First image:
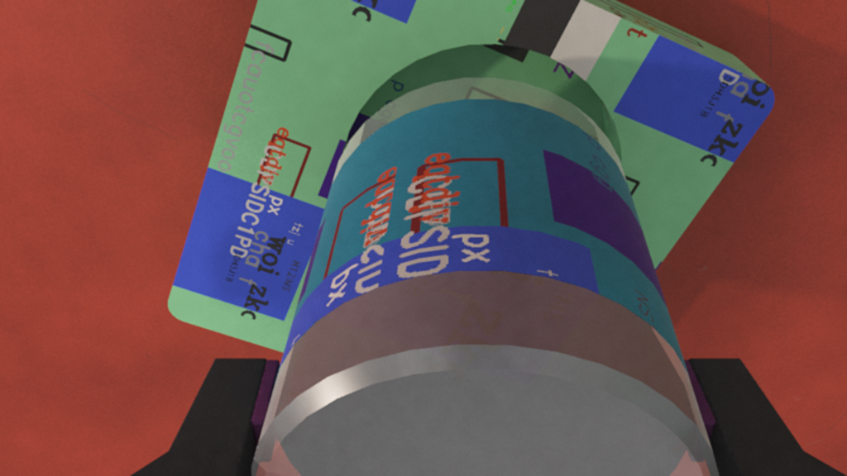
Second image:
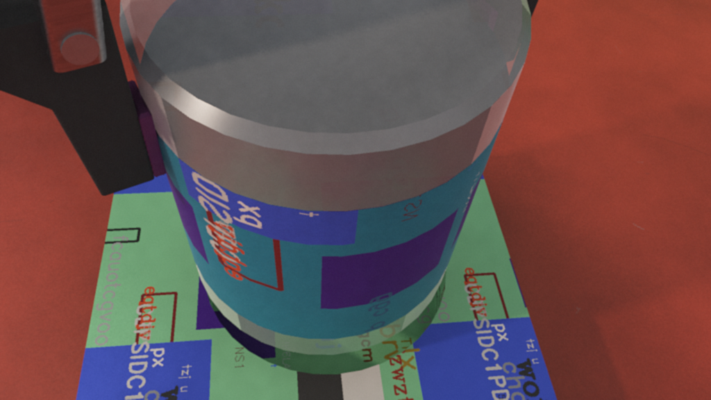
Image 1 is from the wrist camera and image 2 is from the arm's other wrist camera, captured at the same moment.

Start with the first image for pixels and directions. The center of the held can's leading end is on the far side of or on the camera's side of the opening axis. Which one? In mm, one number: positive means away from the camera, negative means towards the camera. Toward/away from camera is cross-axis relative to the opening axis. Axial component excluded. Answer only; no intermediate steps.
0

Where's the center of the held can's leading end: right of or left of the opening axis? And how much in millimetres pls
left, 2 mm

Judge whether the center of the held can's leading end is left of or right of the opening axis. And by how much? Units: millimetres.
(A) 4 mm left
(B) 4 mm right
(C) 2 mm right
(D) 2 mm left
D

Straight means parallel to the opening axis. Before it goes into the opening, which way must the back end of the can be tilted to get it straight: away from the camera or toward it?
The back end must be tilted 4° toward the camera.

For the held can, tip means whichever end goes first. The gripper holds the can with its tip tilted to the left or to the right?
The tip is tilted to the right.

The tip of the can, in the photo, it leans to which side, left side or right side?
right
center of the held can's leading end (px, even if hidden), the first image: x=476, y=208
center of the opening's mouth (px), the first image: x=480, y=182
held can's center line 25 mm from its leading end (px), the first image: x=477, y=280
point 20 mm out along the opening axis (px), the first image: x=486, y=224
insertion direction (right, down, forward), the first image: [0.00, -0.53, 0.85]
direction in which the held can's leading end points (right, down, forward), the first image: [0.05, -0.60, 0.80]
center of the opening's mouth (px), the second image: x=326, y=260
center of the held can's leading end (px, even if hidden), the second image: x=322, y=237
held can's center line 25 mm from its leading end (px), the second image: x=324, y=181
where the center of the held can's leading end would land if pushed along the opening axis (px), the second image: x=321, y=263
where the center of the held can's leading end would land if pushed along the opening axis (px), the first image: x=473, y=183
